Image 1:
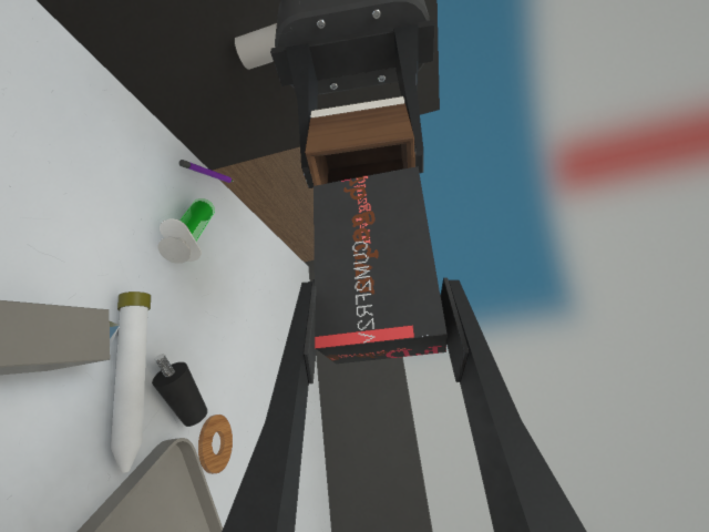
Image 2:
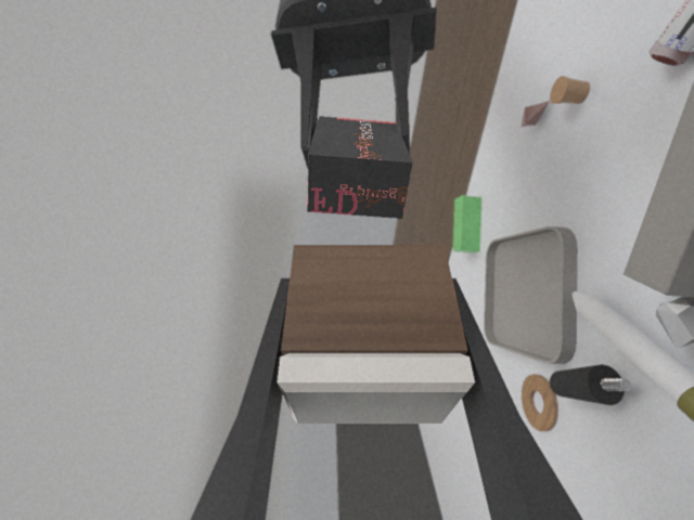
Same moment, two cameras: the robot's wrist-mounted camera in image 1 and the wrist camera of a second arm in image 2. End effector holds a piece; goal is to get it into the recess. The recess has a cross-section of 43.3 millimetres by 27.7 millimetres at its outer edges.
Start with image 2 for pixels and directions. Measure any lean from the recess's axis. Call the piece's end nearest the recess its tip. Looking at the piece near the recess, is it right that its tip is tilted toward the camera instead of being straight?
Yes
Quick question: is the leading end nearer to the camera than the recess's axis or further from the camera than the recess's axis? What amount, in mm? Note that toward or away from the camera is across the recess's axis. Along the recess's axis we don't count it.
nearer, 13 mm
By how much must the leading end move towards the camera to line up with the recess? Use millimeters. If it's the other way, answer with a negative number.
-13
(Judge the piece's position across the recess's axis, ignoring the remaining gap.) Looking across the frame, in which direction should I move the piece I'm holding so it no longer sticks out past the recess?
To the right.
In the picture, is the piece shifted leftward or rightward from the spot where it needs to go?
It's shifted leftward.
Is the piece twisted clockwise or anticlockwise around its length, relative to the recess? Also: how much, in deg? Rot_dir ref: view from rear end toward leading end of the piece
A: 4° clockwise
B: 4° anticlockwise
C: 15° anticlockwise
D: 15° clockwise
B
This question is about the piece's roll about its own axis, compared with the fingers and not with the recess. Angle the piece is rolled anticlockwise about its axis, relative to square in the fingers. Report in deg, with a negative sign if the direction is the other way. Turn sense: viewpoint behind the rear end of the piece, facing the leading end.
11
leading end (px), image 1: (370, 195)
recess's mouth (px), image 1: (363, 177)
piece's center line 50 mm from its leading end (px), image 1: (381, 313)
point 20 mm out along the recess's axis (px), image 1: (365, 202)
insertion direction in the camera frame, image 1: [-0.02, -0.71, 0.70]
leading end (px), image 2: (357, 188)
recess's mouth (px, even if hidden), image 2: (367, 274)
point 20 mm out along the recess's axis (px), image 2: (365, 233)
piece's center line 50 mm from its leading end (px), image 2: (355, 149)
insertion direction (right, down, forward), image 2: [0.00, 0.79, -0.61]
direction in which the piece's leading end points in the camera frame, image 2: [0.00, 0.56, -0.83]
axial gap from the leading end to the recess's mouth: 33 mm
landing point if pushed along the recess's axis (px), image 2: (359, 253)
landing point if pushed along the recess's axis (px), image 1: (367, 154)
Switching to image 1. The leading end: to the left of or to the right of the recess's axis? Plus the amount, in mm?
right, 2 mm
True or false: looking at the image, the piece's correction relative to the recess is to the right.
False
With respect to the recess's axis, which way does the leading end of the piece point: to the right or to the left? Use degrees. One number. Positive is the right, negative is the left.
-1
